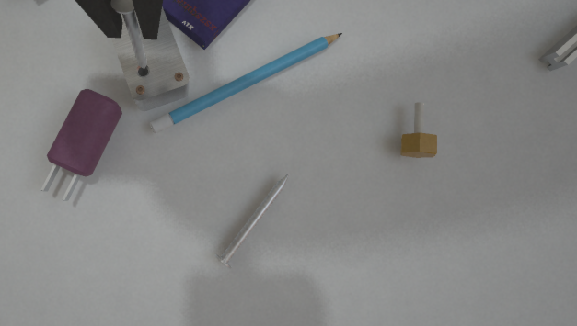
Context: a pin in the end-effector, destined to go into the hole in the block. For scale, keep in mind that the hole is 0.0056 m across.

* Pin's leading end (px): [144, 68]
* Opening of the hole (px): [142, 70]
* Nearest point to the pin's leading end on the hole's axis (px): [142, 70]
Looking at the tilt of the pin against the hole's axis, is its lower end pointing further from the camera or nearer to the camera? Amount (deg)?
Nearer, 2°
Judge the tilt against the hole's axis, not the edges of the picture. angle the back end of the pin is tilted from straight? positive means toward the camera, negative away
-2°
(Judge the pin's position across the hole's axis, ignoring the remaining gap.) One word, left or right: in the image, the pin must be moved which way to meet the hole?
left
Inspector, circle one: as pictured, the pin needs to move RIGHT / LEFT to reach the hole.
Left
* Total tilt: 2°
